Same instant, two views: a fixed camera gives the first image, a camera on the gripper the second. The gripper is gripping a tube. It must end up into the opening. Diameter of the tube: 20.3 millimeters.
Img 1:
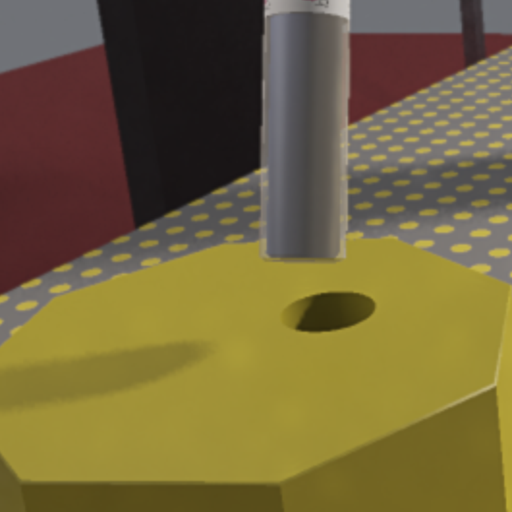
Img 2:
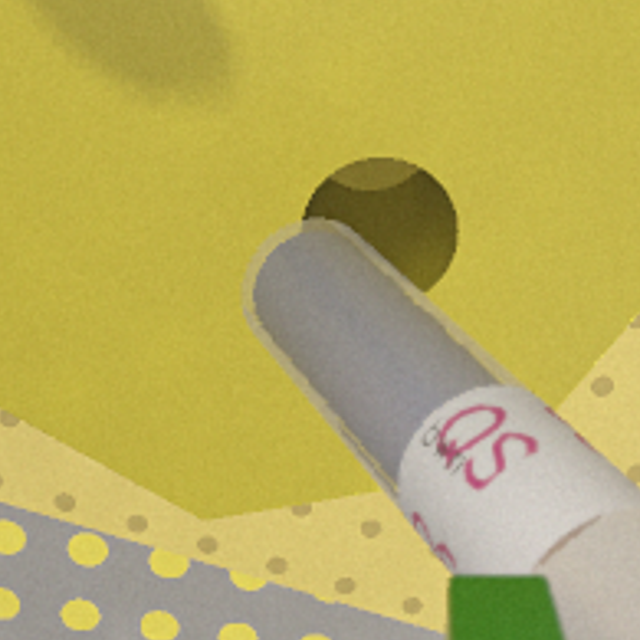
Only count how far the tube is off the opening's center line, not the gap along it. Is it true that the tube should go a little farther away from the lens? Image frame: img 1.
Yes
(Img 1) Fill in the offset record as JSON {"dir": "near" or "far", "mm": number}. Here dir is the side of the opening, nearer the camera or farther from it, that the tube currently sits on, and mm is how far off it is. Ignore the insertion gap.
{"dir": "near", "mm": 10}
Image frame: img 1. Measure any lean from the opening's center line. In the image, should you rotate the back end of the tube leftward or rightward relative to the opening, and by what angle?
Leftward, 8.3°
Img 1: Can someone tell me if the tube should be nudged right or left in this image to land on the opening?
It should be nudged right.
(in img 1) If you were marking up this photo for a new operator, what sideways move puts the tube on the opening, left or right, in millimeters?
Right, 5 mm
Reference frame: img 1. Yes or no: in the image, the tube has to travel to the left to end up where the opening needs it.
No
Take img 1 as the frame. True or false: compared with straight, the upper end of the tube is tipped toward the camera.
False
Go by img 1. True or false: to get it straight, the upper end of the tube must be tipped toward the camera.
True
